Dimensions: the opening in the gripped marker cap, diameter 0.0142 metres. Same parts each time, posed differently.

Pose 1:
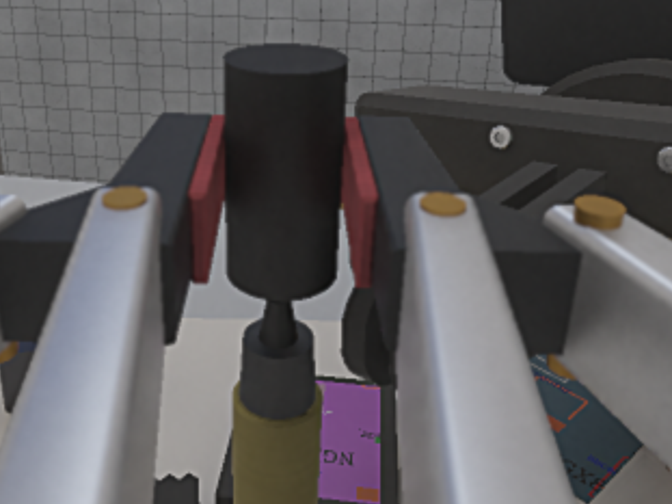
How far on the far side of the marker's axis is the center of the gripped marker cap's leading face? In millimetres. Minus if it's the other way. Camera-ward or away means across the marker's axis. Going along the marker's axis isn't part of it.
0.0
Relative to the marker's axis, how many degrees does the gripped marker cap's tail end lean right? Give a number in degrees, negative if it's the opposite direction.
0
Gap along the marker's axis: 4.4 mm

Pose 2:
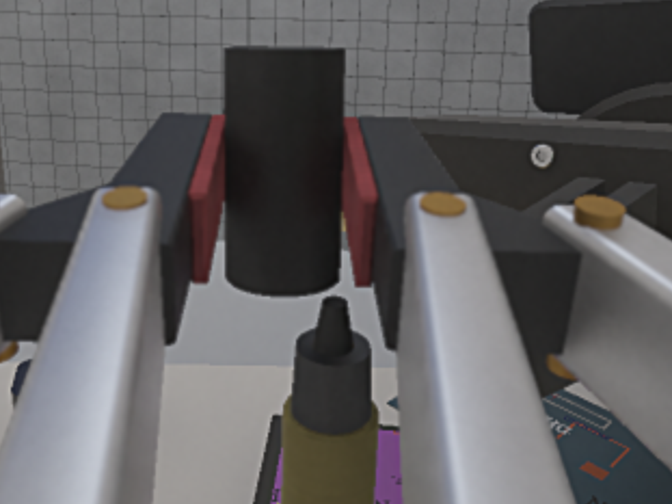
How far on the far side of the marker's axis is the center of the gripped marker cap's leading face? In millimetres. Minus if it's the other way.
0.3
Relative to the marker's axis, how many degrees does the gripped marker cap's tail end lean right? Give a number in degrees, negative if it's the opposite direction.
-1
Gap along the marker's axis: 3.5 mm

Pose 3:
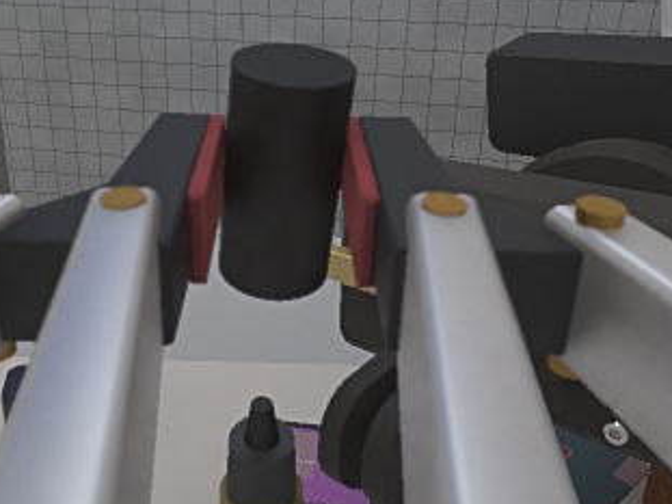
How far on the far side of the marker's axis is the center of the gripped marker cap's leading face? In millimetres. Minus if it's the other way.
0.7
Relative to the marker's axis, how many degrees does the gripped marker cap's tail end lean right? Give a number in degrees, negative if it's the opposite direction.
4
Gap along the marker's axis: 25.5 mm

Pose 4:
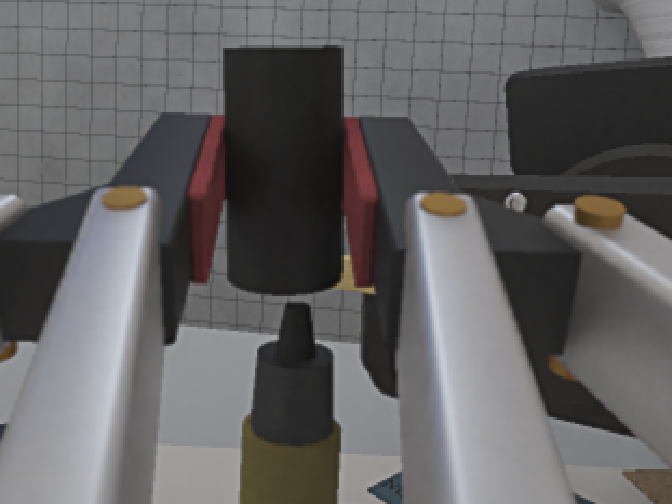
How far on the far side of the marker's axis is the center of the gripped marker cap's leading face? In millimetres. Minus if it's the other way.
0.6
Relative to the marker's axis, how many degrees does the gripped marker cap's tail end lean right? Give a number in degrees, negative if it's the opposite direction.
-3
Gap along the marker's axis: 3.8 mm

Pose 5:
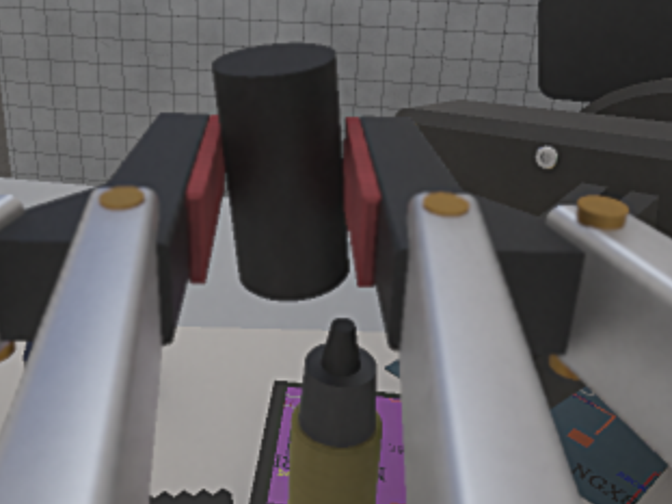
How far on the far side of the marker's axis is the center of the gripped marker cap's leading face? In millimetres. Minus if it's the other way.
1.6
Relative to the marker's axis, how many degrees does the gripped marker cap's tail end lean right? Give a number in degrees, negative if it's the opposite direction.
-7
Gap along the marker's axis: 7.8 mm

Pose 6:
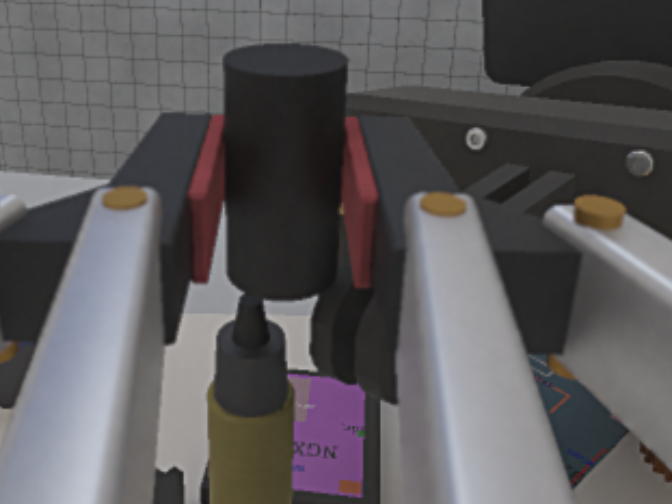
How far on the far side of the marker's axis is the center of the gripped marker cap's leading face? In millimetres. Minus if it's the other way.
-2.4
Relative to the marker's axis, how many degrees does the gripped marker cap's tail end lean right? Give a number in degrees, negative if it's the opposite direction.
0
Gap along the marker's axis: 6.6 mm

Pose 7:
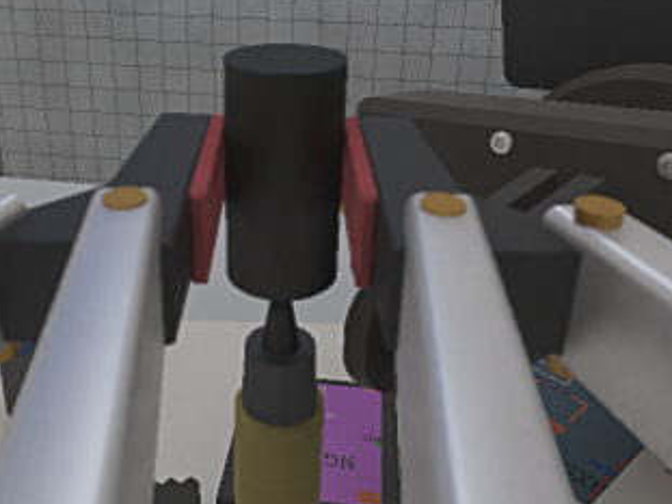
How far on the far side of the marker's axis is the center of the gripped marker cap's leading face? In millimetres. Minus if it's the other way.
0.0
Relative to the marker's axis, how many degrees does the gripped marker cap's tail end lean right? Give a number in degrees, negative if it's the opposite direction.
0
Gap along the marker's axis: 5.8 mm

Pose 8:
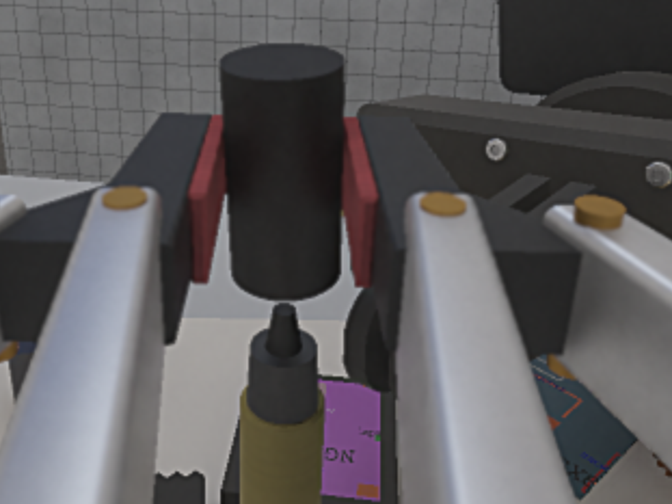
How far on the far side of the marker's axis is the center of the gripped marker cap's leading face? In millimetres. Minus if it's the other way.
-3.9
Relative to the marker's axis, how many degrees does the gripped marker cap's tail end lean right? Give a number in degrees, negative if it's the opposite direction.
-2
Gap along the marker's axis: 9.6 mm
